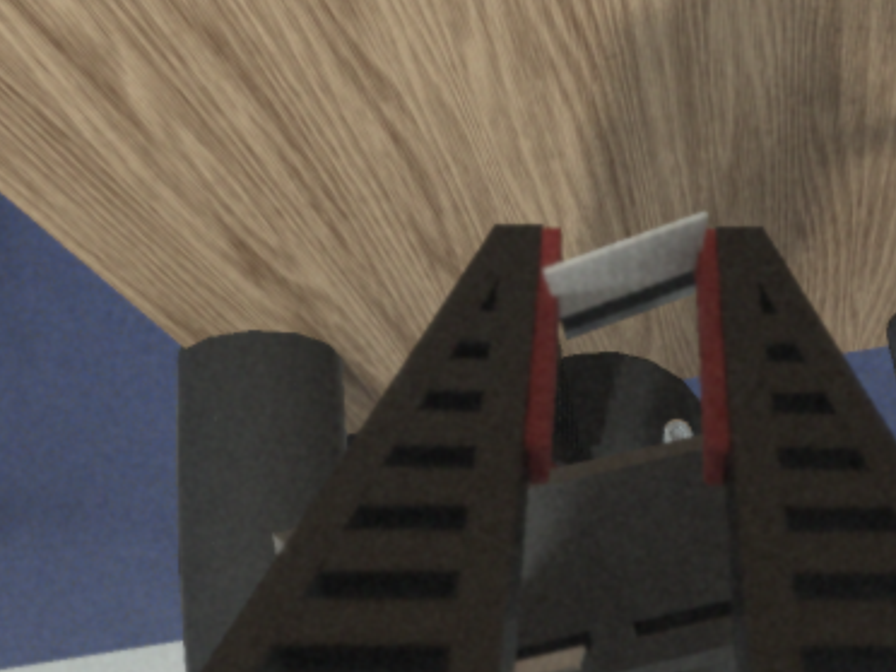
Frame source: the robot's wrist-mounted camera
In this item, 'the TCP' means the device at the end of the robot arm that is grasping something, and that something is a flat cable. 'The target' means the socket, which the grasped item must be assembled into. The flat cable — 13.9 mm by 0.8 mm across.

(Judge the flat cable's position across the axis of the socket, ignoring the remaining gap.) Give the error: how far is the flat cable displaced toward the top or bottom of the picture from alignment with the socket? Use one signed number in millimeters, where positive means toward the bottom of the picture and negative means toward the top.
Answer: -31 mm

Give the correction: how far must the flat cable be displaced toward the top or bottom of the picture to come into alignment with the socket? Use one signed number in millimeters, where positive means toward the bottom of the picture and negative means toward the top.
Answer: +31 mm

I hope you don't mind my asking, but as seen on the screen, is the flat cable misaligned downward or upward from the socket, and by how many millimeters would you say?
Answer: Upward, 31 mm

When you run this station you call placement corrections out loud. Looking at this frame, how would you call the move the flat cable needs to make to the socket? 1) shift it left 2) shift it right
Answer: 2

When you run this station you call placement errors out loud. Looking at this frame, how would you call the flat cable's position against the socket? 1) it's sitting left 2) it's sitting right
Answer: 1

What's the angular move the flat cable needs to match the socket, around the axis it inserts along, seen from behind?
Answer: 7 degrees clockwise

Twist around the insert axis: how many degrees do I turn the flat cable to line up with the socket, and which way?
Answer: 7°, clockwise

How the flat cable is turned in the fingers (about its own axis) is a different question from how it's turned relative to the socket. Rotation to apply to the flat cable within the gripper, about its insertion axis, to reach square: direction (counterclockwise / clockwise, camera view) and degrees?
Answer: clockwise, 21°

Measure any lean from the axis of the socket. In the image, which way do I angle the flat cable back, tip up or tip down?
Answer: Tip up

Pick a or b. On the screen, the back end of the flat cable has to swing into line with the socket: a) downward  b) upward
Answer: a

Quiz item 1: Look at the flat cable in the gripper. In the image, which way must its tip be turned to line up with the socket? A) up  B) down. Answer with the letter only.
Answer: A
